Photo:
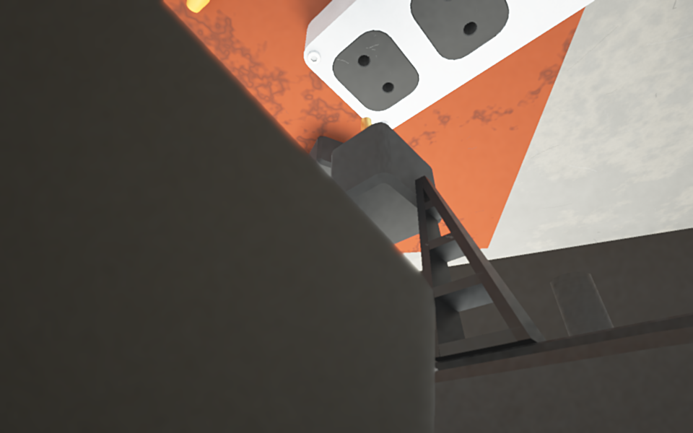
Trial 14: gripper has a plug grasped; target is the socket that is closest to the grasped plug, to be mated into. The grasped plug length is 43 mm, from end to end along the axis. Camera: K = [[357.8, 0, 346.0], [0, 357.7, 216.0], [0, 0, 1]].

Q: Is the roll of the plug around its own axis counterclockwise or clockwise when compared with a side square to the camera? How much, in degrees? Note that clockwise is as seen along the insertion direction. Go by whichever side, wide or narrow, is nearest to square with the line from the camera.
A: 34° counterclockwise

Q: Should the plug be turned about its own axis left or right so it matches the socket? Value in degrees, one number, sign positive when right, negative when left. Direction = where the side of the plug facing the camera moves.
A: 0

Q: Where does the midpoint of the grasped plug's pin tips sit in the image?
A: (380, 133)

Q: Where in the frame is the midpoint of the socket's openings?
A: (376, 74)

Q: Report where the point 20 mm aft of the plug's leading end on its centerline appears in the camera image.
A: (383, 168)

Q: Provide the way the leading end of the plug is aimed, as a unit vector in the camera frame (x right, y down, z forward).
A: [0.00, -0.81, 0.59]

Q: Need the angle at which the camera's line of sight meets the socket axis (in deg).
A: 33

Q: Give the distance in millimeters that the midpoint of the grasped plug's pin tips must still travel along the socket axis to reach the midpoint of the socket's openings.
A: 41.1 mm

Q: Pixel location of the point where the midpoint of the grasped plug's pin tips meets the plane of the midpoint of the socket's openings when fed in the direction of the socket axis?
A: (375, 76)
